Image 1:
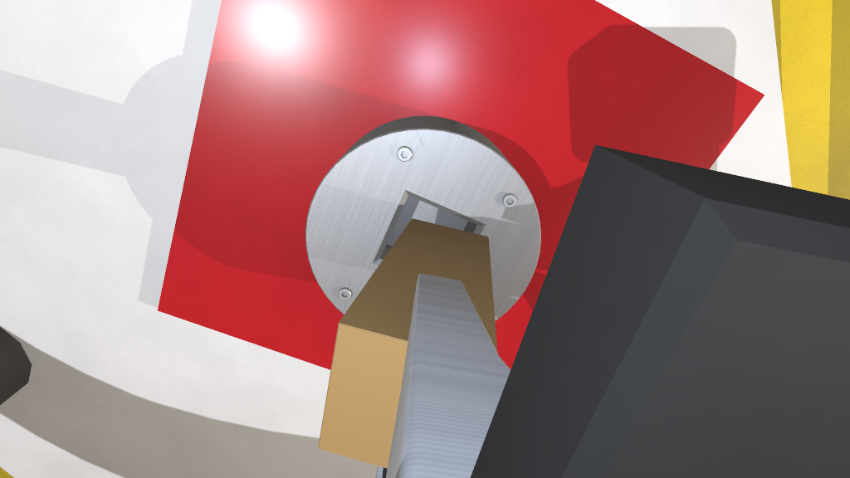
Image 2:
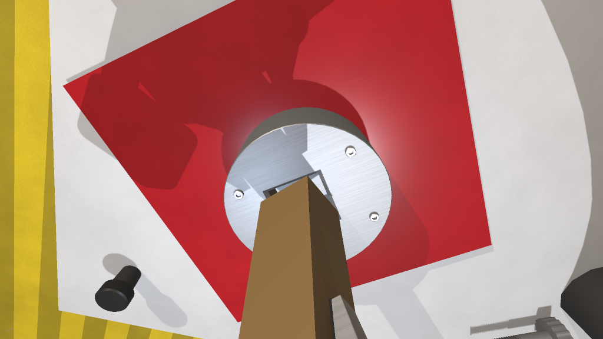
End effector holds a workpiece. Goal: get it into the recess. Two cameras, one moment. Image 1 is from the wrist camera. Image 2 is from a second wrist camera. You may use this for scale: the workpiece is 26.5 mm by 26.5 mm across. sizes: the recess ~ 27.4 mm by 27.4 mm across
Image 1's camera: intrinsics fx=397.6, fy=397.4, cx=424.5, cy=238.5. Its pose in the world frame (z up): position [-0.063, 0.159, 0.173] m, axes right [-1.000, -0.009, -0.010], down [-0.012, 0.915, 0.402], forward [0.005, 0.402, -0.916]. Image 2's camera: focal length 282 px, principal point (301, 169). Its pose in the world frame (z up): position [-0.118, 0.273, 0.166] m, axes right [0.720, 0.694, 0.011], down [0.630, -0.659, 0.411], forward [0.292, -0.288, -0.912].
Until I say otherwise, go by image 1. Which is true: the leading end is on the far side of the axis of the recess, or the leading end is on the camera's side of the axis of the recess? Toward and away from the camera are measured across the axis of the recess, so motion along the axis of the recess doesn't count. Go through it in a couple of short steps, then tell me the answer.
Image 1: leading end at (441, 263), recess at (427, 244)
Image 2: leading end at (300, 206), recess at (302, 205)
Let g be the gap along the axis, d the offset away from image 1's camera, and s the offset to the right in image 1
s ≈ 4.7 mm
In image 1 it looks 6.5 mm out along the axis: 0.41 g + 0.91 d - 0.04 s = 6.5
In image 2 it looks 0.4 mm out along the axis: 0.52 g - 0.62 d - 0.58 s = 0.4
Solving: g = 9.6 mm, d = 3.0 mm
Answer: Far side
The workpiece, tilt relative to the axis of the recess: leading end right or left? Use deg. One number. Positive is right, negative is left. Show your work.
Leading end at (441, 263)
10 mm back along its center line: (438, 273)
If it were straight, that would be at (442, 277)
The difference has a component of 3.6 px left
At about 3.09 px/mm, that's 3.6 / 3.09 = 1.2 mm
Its back end leans asin(1.2 / 10) = 7° that way, so its leading end points right
Answer: +7
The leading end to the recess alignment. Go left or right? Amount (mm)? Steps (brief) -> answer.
Leading end at (441, 263), recess at (427, 244)
Gap along the axis ≈ 9.6 mm
Pushed straight in, it lands at (440, 251)
Its miss has a component of 12.8 px right
Scale that way ≈ 2.72 px/mm
Offset = 12.8 / 2.72 = 4.7 mm
Answer: Left, 4.7 mm
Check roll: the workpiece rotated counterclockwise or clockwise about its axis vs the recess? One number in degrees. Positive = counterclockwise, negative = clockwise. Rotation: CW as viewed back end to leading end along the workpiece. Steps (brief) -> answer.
Across its leading end, its midline runs from (404, 253) to (478, 272)
Matched to the recess, that would run from (407, 246) to (475, 279)
So it's rolled about 12° counterclockwise
Answer: +12
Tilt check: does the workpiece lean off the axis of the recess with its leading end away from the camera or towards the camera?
Away
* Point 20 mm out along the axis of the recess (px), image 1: (427, 270)
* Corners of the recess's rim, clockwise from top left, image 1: (408, 197), (478, 227), (445, 287), (379, 260)
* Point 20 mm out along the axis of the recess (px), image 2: (303, 228)
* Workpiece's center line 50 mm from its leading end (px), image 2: (301, 308)
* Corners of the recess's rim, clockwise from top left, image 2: (267, 193), (318, 174), (336, 217), (289, 233)
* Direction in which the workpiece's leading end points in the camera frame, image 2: [-0.01, -0.56, 0.83]
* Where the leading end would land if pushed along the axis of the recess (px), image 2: (299, 196)
